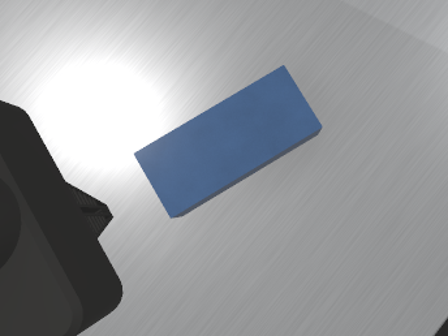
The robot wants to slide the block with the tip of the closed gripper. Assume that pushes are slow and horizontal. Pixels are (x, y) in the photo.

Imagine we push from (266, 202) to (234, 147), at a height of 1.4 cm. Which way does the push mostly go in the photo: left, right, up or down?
up

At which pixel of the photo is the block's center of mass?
(231, 143)

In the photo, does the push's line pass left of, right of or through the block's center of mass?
Through it

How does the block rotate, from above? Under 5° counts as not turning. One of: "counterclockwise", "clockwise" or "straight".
straight
